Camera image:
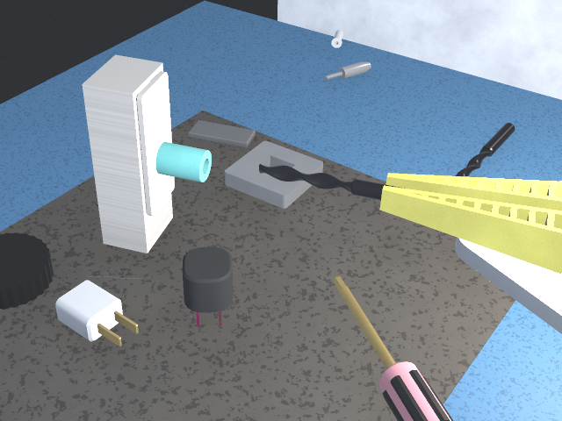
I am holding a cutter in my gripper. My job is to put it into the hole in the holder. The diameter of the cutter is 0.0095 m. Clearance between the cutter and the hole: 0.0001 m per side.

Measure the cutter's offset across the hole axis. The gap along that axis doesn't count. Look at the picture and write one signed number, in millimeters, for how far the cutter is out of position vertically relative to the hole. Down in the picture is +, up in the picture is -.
-5.1 mm
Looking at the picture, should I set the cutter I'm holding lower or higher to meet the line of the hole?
lower
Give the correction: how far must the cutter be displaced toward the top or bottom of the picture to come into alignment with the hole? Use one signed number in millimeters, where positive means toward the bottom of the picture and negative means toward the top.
+5.1 mm
